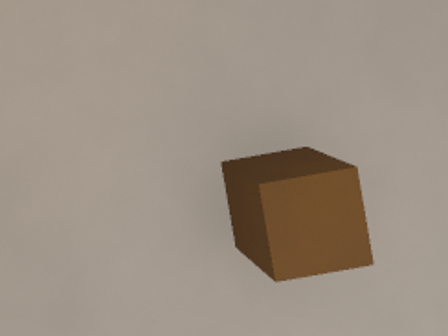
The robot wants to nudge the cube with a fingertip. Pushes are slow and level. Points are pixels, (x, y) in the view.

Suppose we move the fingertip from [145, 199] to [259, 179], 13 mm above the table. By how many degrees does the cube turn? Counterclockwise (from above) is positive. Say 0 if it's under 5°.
-26
